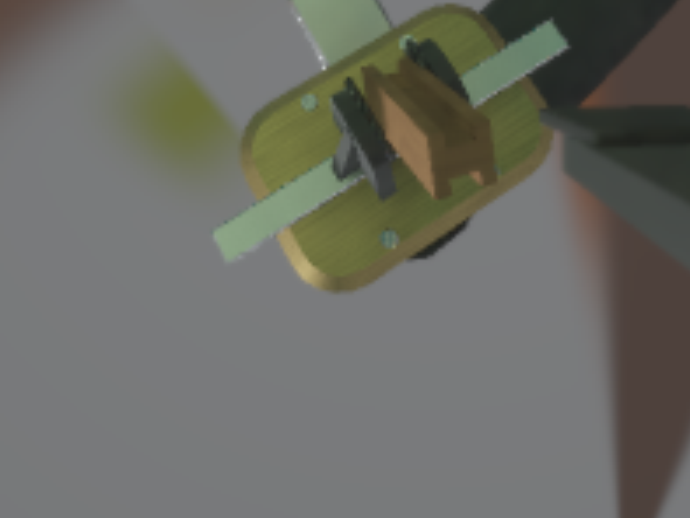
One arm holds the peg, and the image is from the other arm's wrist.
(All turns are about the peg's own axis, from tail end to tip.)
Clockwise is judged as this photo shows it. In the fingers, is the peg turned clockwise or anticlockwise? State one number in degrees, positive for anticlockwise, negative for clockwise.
-19.2
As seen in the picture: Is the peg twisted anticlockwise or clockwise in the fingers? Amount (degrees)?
Clockwise, 19.2°
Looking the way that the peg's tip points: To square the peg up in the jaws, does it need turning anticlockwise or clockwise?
Clockwise
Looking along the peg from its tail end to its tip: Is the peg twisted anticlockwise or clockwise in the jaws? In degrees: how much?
Anticlockwise, 19.2°
